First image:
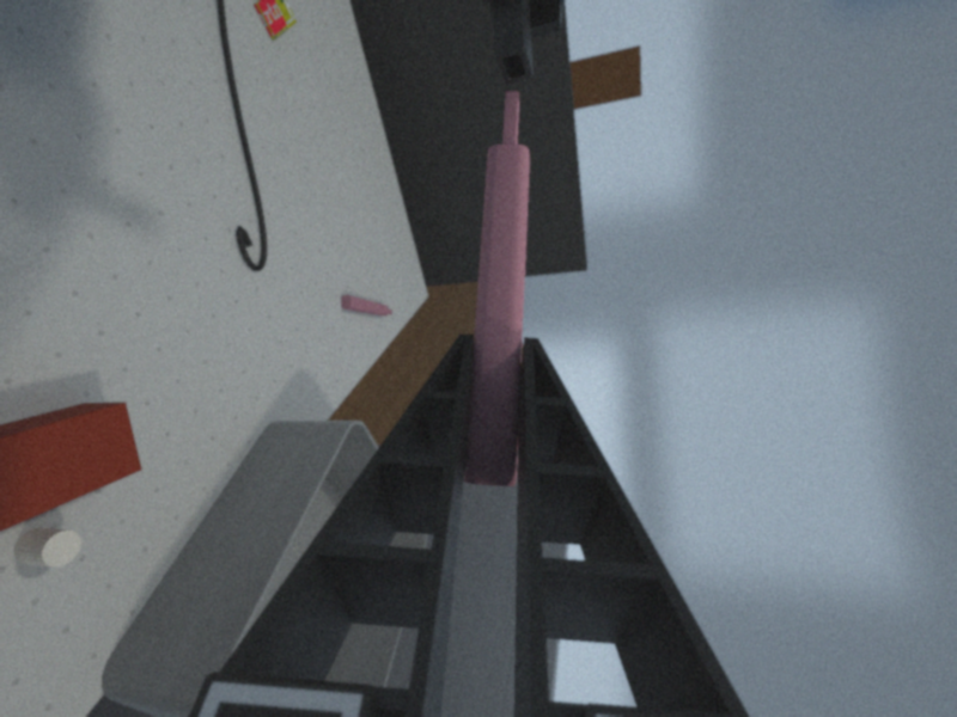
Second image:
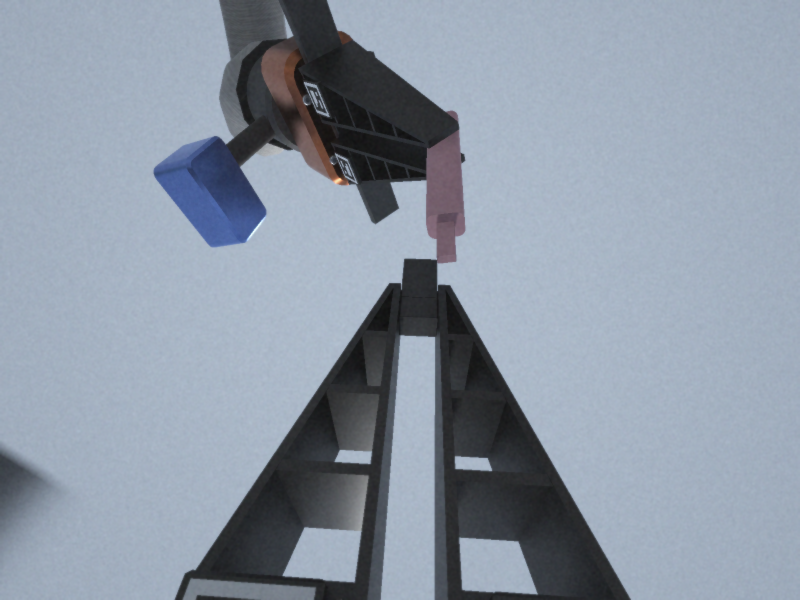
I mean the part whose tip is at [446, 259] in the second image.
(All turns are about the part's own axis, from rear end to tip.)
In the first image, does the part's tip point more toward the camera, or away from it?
Away
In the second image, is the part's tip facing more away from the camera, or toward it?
Toward
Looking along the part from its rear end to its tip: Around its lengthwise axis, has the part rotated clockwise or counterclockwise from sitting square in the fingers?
Counterclockwise
